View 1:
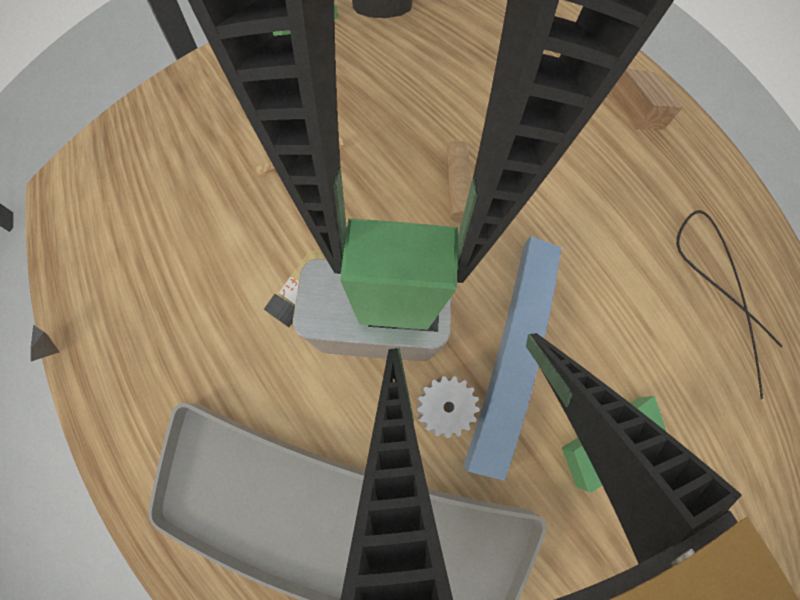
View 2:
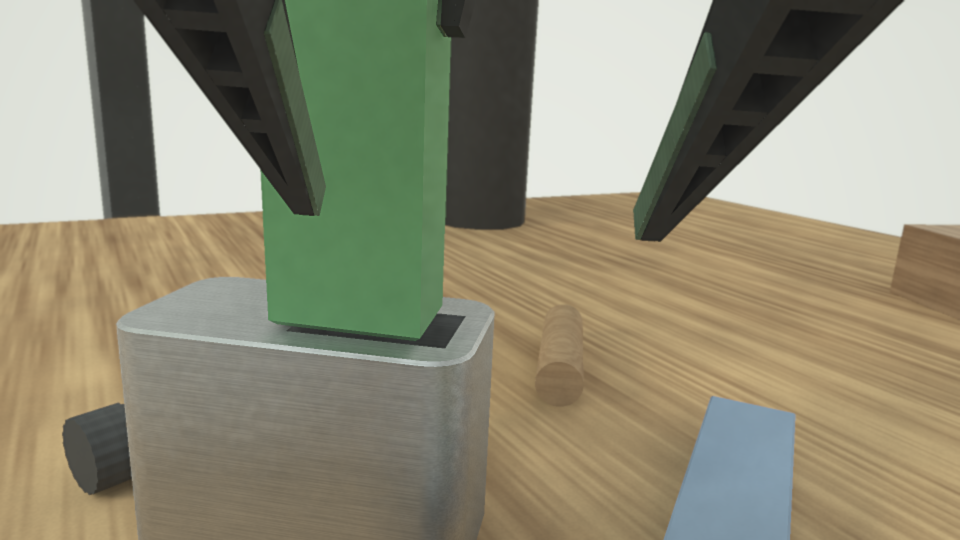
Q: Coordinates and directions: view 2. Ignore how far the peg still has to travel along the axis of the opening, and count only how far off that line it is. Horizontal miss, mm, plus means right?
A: -4 mm
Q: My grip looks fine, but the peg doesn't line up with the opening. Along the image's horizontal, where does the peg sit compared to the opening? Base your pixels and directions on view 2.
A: To the left of it.
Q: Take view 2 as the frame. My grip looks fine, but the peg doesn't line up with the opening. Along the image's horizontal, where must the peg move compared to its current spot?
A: To the right of it.
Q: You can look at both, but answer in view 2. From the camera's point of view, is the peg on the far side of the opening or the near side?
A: The far side
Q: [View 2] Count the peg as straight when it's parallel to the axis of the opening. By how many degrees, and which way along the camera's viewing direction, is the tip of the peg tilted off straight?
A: 3° away from the camera
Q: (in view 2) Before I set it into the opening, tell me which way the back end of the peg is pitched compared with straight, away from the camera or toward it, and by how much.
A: Toward the camera by 3°
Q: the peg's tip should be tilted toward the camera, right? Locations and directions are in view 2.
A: yes
